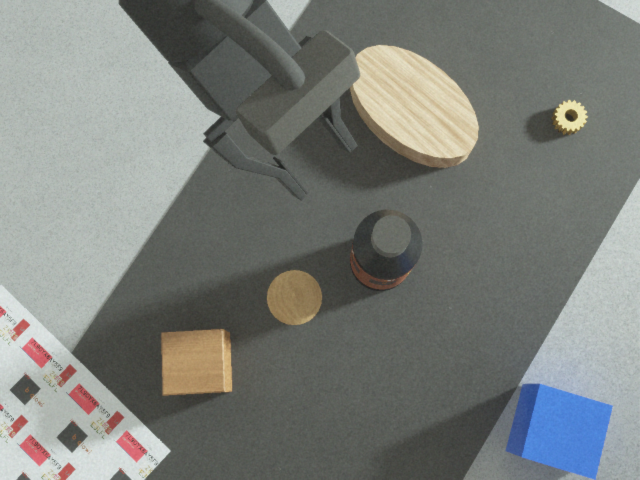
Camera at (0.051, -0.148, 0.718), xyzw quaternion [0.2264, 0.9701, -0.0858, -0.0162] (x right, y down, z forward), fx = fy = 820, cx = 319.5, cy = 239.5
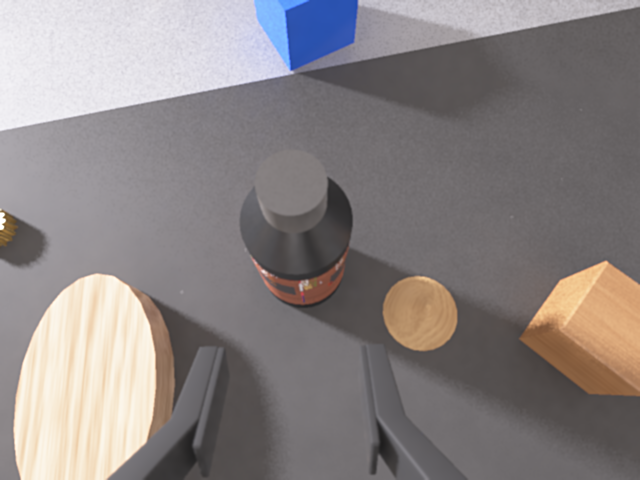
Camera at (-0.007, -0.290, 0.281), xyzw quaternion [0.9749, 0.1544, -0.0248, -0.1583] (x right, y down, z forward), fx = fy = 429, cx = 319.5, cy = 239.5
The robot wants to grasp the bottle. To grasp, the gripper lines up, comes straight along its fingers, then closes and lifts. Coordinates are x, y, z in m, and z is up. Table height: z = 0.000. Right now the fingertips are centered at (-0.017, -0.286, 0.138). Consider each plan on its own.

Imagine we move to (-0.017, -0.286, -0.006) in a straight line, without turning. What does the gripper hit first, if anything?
The table

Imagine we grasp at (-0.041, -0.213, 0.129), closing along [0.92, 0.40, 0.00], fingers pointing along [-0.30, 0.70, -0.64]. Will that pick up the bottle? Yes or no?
Yes

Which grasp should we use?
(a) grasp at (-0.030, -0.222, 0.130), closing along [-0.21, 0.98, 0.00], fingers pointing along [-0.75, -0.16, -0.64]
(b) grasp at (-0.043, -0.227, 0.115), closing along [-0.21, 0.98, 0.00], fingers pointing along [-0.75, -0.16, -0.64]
(b)
